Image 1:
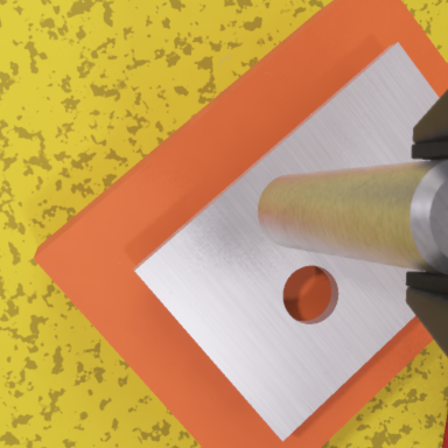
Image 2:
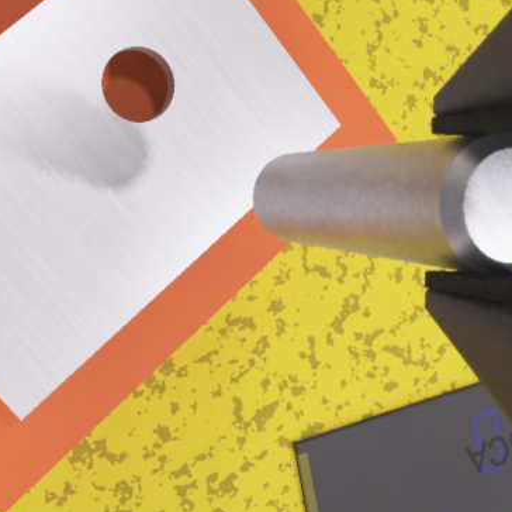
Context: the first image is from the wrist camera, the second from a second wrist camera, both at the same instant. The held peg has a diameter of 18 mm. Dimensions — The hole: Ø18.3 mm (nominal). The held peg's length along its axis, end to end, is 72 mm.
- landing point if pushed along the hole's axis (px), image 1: (245, 208)
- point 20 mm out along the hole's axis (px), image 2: (162, 74)
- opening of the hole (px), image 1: (310, 294)
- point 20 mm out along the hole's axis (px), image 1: (335, 304)
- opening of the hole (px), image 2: (138, 84)
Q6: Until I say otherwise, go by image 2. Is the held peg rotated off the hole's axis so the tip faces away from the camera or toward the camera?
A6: away
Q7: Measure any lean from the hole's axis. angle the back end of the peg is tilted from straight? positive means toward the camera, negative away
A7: +3°
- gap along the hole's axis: 41.3 mm
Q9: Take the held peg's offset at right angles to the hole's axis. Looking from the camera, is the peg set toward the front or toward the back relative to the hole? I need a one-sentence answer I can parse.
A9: It is set toward the back.
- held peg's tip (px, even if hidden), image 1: (289, 210)
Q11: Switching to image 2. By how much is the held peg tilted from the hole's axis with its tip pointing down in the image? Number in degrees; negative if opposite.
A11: 0
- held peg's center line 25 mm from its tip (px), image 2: (344, 199)
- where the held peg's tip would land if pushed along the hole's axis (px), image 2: (220, 195)
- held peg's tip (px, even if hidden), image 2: (290, 197)
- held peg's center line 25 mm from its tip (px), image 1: (333, 212)
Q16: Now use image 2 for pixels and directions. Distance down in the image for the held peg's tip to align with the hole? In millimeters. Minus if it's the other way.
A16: -29.8
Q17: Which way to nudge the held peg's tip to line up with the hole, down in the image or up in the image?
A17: up
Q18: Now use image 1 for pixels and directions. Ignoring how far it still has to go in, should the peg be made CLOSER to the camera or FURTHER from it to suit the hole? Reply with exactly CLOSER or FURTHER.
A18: FURTHER
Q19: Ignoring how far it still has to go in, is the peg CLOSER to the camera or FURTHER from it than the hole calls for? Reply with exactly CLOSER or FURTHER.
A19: CLOSER
